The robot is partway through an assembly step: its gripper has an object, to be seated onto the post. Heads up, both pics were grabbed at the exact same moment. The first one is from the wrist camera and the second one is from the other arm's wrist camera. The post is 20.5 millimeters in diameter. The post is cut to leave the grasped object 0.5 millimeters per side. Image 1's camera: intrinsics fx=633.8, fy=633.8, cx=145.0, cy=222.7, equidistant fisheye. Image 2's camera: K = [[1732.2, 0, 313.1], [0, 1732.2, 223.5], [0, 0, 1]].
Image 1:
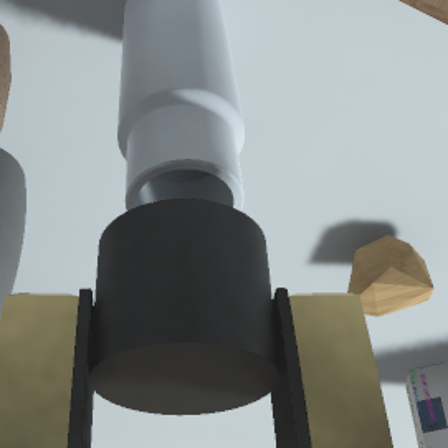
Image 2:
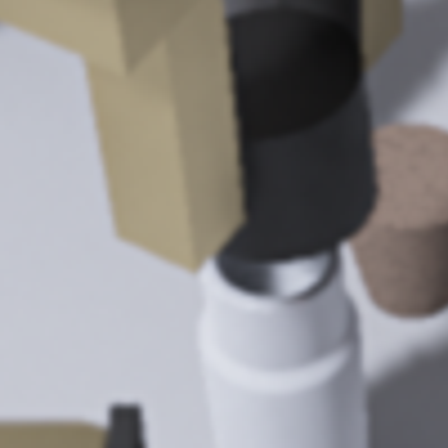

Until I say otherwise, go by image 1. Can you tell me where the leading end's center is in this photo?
[182, 250]
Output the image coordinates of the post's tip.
[184, 204]
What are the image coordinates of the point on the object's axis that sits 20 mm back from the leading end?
[184, 368]
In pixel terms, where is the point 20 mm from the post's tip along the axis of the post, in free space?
[189, 301]
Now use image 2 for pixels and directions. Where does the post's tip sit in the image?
[271, 252]
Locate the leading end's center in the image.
[284, 196]
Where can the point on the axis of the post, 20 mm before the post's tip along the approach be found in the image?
[260, 154]
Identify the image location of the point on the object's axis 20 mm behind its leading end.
[265, 85]
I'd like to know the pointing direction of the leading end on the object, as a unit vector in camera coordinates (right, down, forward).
[0.11, 0.70, 0.70]
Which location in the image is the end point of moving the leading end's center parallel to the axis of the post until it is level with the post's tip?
[290, 254]
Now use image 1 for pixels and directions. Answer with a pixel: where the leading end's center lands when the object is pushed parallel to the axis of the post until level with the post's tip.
[179, 193]
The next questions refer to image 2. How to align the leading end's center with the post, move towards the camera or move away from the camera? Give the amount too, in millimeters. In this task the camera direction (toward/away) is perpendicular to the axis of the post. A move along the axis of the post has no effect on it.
away, 0.8 mm
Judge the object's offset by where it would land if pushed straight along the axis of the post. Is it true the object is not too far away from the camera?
Yes
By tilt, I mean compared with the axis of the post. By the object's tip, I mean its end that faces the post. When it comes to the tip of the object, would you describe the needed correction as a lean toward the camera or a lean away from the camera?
Away
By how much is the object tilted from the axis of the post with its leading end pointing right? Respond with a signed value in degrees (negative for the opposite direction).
3
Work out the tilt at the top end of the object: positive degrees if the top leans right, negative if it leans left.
-3°
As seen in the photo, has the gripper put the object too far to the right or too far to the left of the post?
It has put it too far to the right.
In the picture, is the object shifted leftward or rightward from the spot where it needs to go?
It's shifted rightward.
